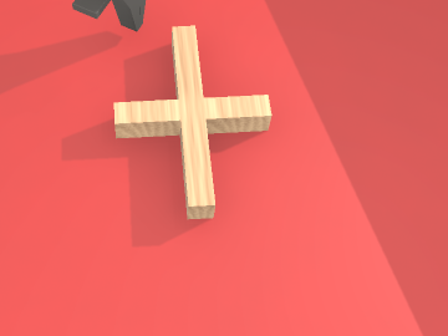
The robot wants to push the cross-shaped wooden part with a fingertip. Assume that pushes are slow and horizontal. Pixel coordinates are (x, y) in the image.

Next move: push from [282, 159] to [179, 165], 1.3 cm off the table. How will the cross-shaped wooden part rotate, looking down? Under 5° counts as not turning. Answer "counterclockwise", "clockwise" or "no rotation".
clockwise

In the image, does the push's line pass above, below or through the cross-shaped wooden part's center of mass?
Below it

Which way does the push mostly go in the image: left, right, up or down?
left
